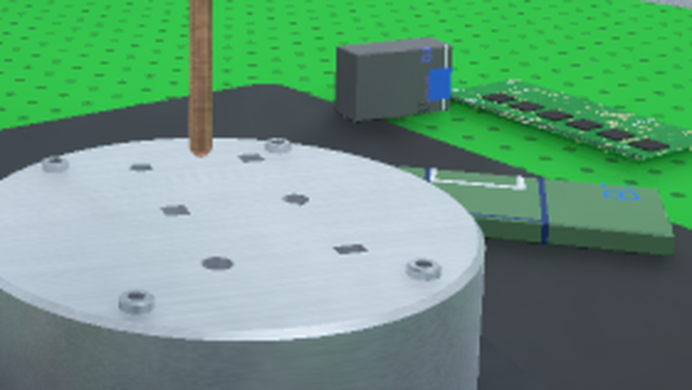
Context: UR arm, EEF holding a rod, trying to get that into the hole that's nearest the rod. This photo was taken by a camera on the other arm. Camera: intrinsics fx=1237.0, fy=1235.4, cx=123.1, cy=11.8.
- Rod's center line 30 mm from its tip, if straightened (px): x=202, y=10
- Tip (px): x=200, y=156
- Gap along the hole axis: 0.023 m
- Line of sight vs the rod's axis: 78°
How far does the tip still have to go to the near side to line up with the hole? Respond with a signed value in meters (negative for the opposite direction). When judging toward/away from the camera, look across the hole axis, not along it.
-0.001
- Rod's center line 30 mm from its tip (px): x=200, y=8
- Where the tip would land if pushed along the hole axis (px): x=199, y=265
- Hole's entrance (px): x=217, y=263
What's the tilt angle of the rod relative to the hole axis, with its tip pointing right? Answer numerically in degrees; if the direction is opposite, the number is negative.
1
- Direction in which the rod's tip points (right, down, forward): [0.00, 1.00, 0.09]
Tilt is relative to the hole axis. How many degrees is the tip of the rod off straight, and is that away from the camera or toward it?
7°, toward the camera
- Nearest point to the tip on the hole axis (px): x=218, y=155
